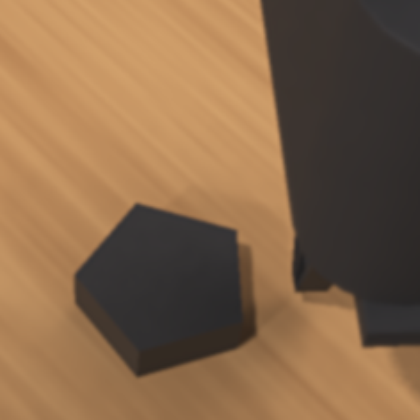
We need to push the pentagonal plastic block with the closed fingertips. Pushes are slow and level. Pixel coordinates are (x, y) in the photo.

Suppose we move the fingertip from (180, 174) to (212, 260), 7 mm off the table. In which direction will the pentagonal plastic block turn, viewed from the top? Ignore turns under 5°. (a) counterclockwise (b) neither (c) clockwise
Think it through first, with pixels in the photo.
In the photo, it goes mostly down.
The center of mass is at (164, 288).
The push's line passes right of the center of mass.
Pushing down, right of the center of mass, turns it clockwise.
Answer: c
